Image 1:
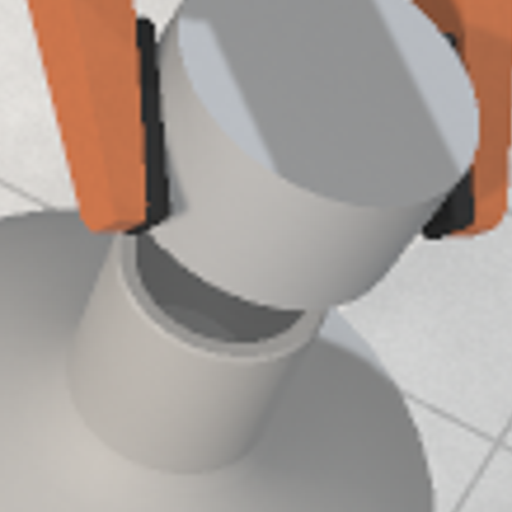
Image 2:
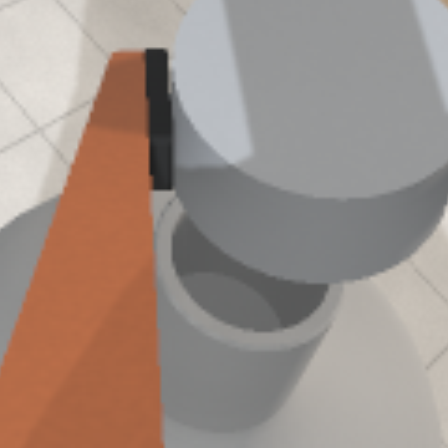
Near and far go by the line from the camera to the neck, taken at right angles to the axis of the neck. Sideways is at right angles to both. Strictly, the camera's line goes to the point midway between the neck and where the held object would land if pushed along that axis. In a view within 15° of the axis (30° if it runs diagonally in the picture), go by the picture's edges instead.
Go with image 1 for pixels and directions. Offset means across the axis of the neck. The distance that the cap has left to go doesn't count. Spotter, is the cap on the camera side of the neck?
Yes
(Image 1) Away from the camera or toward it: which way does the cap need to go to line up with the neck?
away
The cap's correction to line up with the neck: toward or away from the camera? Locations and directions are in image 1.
Away
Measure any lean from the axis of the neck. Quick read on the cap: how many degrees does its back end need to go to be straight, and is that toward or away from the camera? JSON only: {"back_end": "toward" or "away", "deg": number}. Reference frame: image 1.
{"back_end": "toward", "deg": 6}
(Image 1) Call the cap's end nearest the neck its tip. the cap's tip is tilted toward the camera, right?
yes
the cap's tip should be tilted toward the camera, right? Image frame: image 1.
no
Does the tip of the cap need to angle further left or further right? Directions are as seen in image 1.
Further right
